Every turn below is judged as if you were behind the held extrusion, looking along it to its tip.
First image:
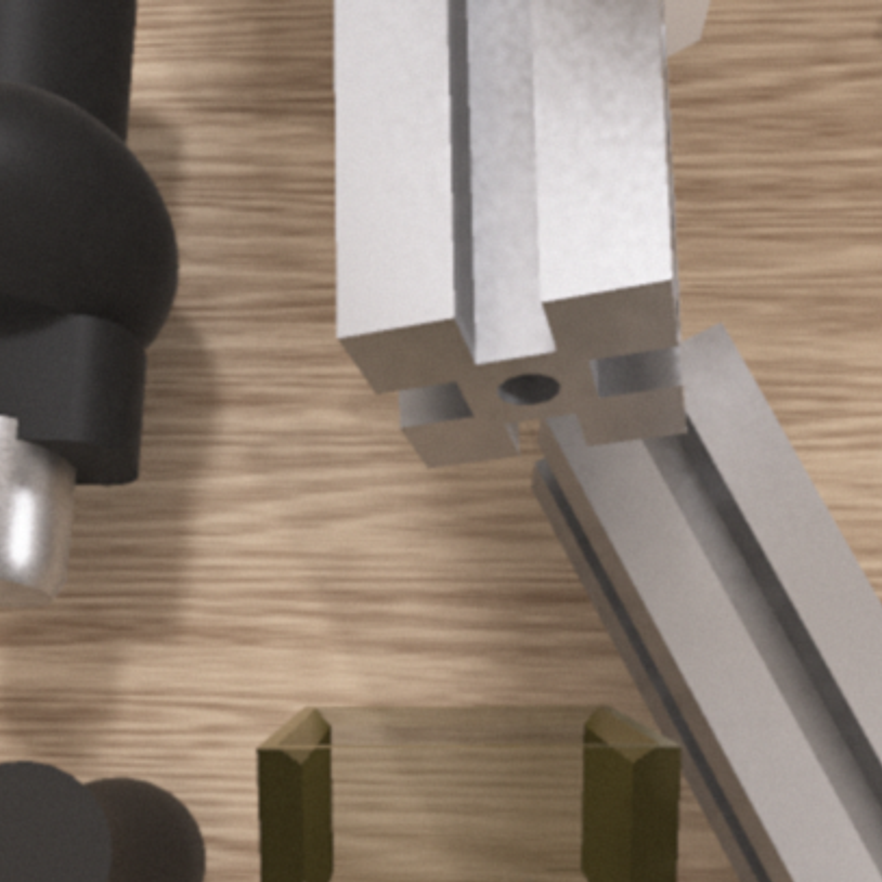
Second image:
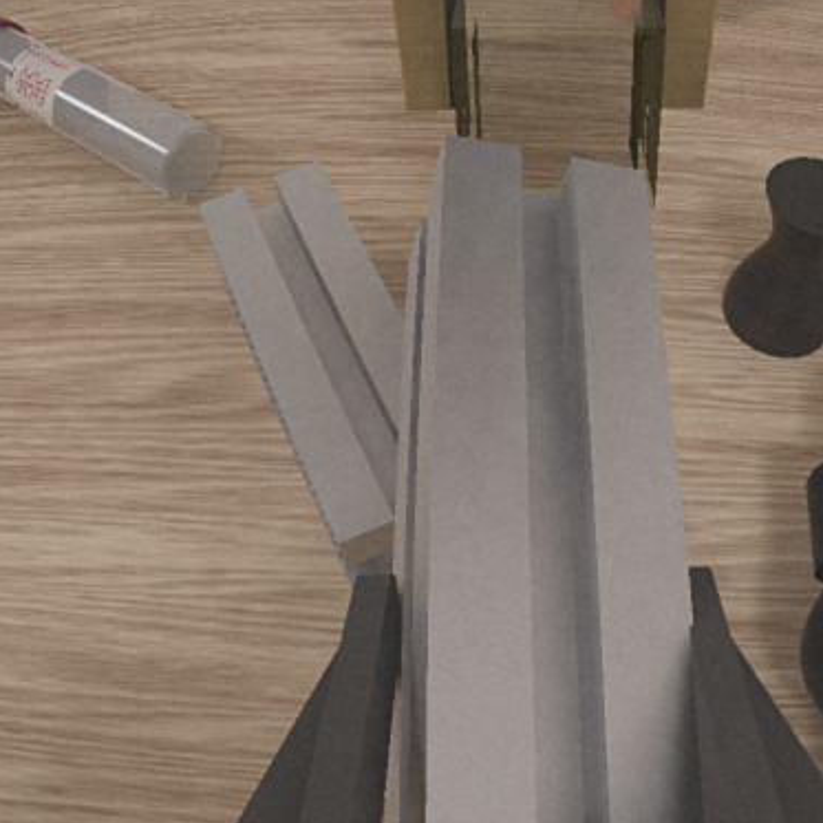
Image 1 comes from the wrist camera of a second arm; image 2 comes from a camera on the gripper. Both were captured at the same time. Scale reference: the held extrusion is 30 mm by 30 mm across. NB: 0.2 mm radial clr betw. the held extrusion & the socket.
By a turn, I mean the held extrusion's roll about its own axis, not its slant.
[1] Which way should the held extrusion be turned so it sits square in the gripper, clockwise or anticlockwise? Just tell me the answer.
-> Anticlockwise
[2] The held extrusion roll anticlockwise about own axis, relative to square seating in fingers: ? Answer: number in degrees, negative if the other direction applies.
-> -16
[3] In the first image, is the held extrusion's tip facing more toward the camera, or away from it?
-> Toward
